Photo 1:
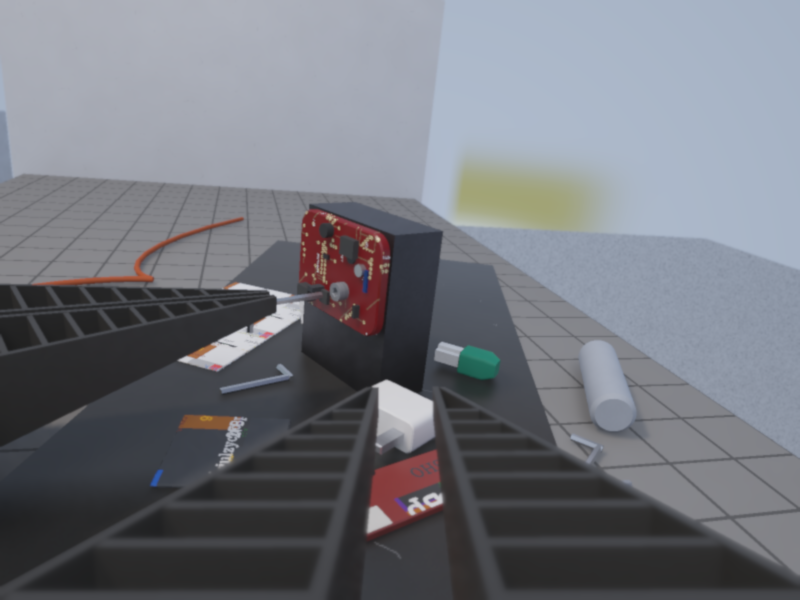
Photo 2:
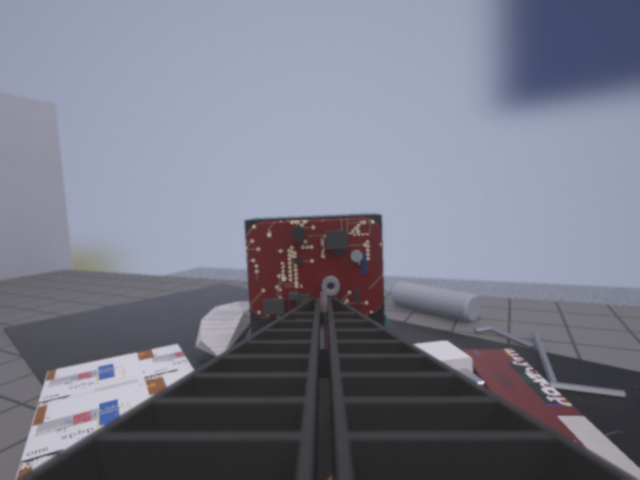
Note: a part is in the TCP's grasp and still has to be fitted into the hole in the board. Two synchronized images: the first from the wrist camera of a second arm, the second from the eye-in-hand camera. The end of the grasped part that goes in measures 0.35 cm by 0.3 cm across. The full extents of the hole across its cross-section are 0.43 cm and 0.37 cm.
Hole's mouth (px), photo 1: (334, 292)
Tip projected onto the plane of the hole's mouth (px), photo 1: (330, 293)

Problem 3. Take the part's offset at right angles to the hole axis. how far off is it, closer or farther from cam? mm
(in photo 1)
farther, 4.2 mm
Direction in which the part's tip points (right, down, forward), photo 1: [0.76, -0.13, 0.64]
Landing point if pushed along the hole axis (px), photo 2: (323, 291)
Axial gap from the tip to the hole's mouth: 0.53 cm
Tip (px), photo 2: (323, 293)
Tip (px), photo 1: (321, 295)
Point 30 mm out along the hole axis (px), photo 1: (280, 300)
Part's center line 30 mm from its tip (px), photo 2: (323, 310)

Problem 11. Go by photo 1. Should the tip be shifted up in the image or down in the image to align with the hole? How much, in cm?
Up, 0.05 cm

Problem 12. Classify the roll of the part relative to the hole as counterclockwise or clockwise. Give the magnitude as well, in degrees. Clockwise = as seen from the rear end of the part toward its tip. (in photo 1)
Hard to tell from this view: probably between 12° clockwise and 22° counterclockwise. I'd look again from closer, or from another side.
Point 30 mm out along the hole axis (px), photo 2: (332, 302)
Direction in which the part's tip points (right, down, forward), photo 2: [0.01, -0.09, 1.00]
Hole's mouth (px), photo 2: (330, 286)
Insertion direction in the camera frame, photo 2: [0.01, -0.09, 1.00]
